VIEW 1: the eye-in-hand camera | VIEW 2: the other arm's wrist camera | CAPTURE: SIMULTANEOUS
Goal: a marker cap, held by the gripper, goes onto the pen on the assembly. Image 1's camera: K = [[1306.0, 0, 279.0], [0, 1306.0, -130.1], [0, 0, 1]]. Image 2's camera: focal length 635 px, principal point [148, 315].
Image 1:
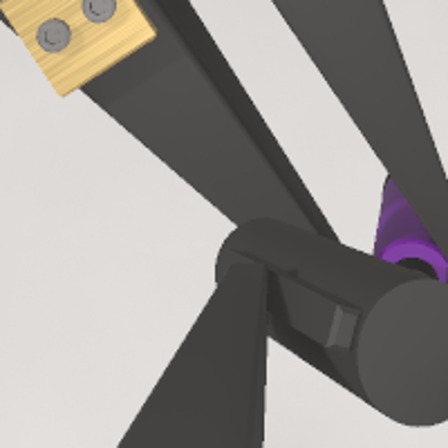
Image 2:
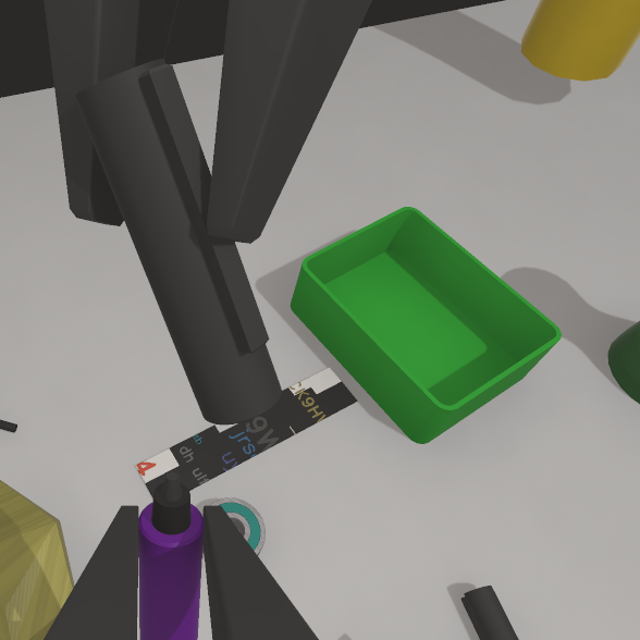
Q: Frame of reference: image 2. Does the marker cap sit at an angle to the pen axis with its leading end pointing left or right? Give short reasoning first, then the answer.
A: Leading end at [242, 402]
50 mm back along its center line: [121, 84]
If it were straight, that would be at [270, 56]
The difference has a component of 150.3 px left
At about 7.92 px/mm, that's 150.3 / 7.92 = 19.0 mm
Its rear end leans asin(19.0 / 50) = 22° that way, so its leading end points right
So: right
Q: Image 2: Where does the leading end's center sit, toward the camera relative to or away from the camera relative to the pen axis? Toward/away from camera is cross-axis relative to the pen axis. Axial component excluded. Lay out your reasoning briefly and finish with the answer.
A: Image 2: leading end at [242, 402], pen at [172, 476]
Image 1: leading end at [262, 269], pen at [412, 302]
Let g be the gap along the axis, d the offset away from image 2's camera, and s the offset to the right in image 2
s ≈ 11.7 mm
In image 2 it looks 11.4 mm out along the axis: 0.75 g + 0.67 d - 0.04 s = 11.4
In image 1 it looks -3.1 mm out along the axis: 0.23 g + 0.86 d + 0.46 s = -3.1
Solving: g = 32.4 mm, d = -18.5 mm
So: toward
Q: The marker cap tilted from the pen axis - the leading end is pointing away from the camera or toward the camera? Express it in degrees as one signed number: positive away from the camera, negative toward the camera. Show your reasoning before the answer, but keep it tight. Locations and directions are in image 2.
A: If it were straight, the marker cap would be seen about 55° from end-on
It's seen about 64° from end-on
Its rear end leans 64 - 55 = 9° away from the camera, so its leading end points toward the camera
So: -9
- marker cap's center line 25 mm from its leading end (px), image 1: [328, 303]
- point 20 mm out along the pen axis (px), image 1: [411, 338]
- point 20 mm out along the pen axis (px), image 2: [174, 396]
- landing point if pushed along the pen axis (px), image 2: [229, 551]
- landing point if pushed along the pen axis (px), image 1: [287, 224]
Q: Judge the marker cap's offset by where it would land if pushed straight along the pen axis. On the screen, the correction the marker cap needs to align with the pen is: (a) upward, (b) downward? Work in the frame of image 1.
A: (b) downward
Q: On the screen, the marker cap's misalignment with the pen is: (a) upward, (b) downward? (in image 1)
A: (a) upward
